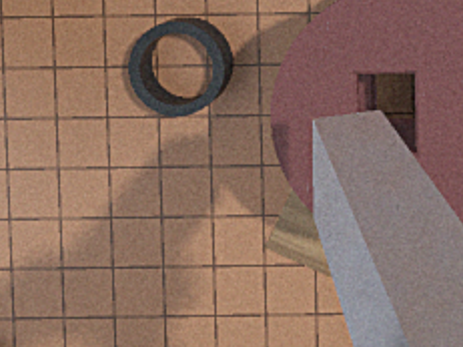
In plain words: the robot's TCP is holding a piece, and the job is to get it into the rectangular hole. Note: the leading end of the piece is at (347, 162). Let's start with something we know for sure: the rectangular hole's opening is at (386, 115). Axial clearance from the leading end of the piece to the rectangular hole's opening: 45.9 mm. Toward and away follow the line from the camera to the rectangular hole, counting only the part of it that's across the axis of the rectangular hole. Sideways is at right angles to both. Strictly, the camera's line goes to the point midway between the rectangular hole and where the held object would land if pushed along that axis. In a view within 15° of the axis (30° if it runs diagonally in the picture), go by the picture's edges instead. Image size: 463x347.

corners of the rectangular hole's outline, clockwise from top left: (356, 75), (414, 74), (416, 154), (358, 155)
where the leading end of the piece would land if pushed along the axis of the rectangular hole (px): (383, 95)

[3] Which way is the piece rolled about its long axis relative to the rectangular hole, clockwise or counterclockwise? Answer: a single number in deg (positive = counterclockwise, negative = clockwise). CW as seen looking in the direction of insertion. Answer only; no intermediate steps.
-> -1

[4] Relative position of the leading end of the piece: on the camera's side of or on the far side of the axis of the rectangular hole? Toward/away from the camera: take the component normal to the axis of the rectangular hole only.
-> camera's side
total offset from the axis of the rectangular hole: 5 mm
